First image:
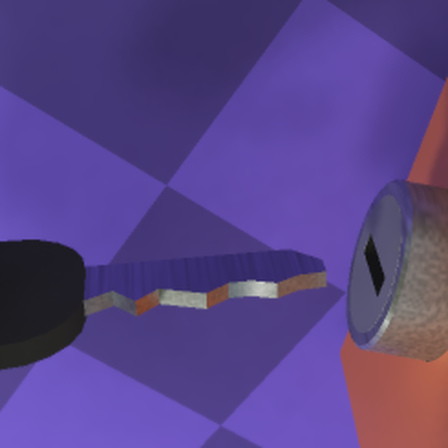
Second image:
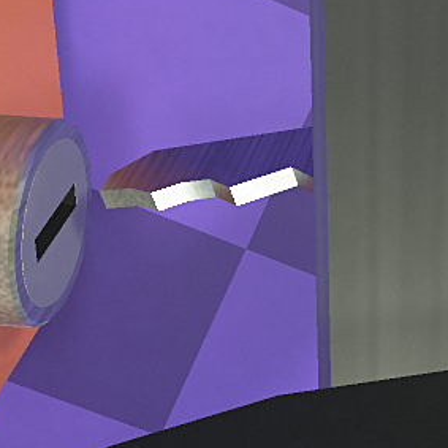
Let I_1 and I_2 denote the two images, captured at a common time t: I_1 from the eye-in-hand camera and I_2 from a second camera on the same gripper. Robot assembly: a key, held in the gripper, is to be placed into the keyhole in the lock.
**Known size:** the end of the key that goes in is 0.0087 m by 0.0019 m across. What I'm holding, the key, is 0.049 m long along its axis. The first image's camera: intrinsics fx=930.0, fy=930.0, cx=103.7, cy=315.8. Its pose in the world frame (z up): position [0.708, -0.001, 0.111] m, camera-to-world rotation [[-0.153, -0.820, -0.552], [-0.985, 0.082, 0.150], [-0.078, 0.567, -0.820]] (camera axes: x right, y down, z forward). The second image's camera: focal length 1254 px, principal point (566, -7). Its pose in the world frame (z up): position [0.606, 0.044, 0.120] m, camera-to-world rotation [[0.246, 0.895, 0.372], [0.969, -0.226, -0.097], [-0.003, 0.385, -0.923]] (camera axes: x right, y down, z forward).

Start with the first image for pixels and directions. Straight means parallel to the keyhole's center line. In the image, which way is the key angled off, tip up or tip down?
Tip up
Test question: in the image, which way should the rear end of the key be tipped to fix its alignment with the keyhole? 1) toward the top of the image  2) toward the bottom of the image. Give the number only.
1
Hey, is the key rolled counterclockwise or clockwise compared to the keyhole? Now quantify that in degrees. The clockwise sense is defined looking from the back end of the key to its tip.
counterclockwise, 3°
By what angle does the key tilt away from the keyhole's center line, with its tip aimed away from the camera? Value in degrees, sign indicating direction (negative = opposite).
-4
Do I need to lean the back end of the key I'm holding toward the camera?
Yes.
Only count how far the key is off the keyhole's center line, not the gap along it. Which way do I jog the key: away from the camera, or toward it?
toward
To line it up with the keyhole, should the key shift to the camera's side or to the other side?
the camera's side
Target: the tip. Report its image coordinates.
(324, 273)
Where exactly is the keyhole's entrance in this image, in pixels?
(374, 264)
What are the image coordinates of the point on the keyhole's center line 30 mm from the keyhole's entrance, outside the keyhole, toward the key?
(92, 212)
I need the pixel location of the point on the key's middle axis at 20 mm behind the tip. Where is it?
(138, 288)
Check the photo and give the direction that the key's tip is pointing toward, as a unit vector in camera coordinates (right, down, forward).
[0.99, -0.08, -0.07]
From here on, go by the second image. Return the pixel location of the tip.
(108, 191)
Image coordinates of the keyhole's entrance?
(56, 221)
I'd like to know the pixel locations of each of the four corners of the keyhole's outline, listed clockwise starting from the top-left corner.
(74, 182), (76, 205), (36, 263), (34, 239)
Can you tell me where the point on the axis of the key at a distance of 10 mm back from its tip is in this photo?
(215, 175)
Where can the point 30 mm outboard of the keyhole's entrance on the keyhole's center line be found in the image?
(397, 241)
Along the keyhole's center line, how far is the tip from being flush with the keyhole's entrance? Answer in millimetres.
4.4 mm
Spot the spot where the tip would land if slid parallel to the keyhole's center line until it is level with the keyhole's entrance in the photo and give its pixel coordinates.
(58, 188)
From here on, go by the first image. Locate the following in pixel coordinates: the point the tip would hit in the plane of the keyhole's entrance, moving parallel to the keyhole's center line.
(364, 280)
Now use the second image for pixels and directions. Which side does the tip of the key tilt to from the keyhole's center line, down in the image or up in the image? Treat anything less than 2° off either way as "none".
down
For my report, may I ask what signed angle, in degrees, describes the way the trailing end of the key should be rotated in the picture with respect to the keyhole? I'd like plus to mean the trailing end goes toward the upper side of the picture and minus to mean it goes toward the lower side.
-11°
